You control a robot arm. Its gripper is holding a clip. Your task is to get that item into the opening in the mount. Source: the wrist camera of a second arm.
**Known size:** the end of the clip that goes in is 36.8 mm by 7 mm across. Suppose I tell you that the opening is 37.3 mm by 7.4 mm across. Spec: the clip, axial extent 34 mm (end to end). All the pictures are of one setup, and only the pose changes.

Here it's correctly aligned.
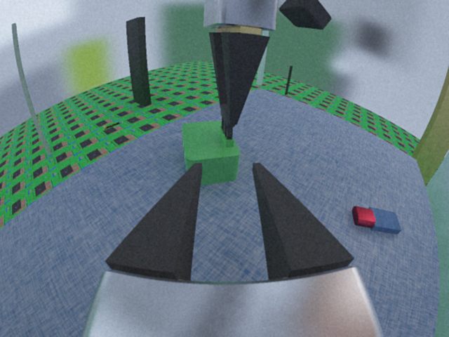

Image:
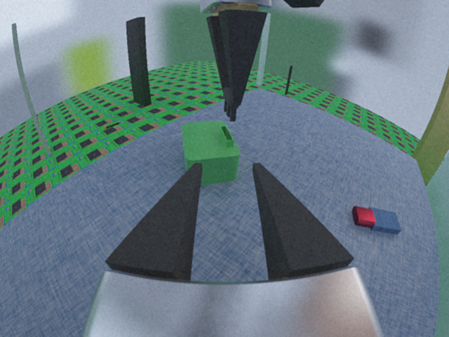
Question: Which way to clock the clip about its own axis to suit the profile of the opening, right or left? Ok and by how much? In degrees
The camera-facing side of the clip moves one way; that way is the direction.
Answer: left, 1°

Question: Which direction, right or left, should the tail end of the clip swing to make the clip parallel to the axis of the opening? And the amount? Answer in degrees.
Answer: 0°

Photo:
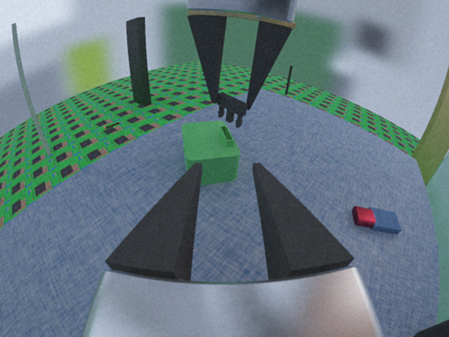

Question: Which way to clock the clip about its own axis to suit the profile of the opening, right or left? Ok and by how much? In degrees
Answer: left, 36°

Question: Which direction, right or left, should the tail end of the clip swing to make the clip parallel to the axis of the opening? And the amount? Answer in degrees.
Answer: left, 2°

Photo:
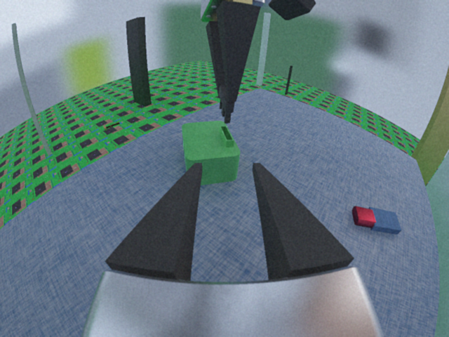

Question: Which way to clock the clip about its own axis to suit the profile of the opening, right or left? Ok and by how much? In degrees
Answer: 0°

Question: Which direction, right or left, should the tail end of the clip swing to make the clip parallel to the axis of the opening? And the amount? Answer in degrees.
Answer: left, 2°
